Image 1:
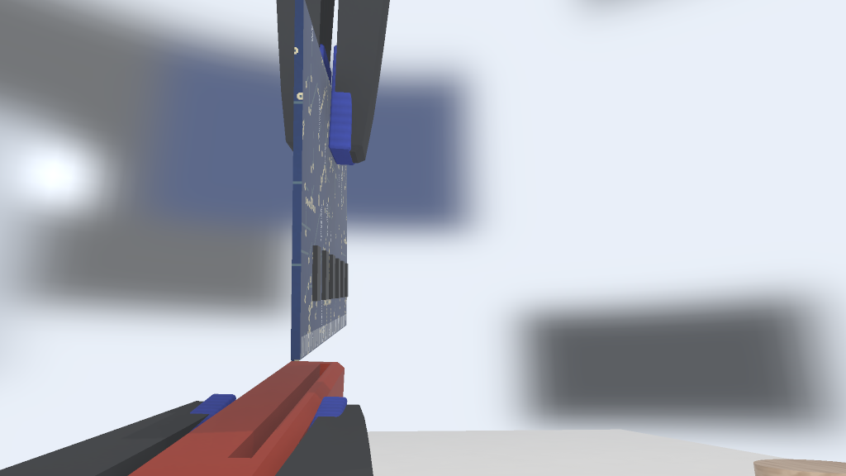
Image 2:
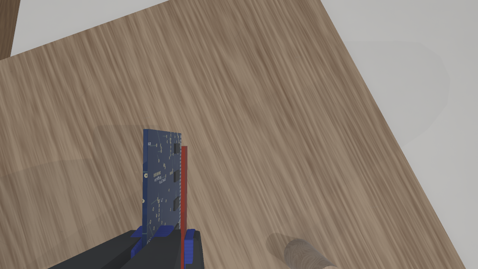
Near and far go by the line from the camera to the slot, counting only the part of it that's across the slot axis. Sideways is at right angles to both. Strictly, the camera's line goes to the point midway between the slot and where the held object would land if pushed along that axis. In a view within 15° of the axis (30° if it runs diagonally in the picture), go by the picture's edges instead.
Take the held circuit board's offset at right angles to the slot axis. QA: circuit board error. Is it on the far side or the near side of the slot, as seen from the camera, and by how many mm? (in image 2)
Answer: Near side, 15.3 mm

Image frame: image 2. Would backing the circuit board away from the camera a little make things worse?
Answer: No

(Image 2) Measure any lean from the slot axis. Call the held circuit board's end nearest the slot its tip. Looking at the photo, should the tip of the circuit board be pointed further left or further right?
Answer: It should be pointed further left.

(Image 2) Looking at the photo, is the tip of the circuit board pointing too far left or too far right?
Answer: It's pointing too far right.
